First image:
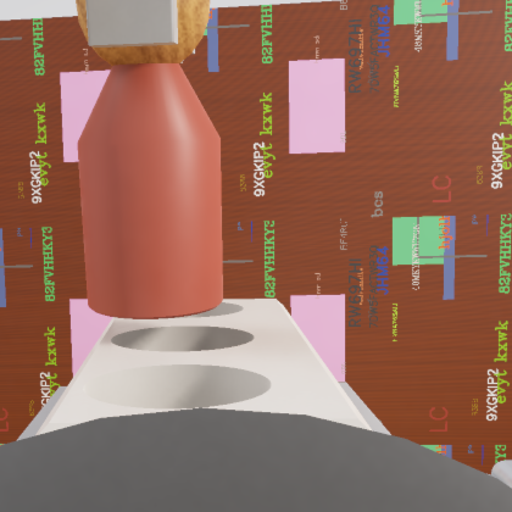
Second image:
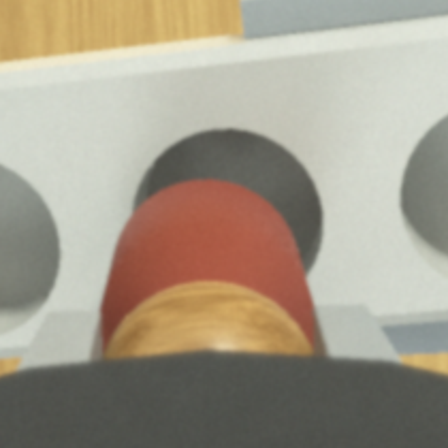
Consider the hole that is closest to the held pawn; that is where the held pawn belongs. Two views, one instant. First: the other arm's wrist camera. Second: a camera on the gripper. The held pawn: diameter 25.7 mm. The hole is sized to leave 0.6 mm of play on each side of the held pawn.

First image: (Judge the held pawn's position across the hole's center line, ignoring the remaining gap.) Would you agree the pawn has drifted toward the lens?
No
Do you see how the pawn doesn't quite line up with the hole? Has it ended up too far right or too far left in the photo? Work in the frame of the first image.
It's ended up too far left.
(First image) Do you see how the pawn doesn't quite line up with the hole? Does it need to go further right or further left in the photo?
It needs to go further right.
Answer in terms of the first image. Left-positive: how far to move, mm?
-4.9 mm
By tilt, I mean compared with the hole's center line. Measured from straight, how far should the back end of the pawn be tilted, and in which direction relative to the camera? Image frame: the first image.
5°, away from the camera
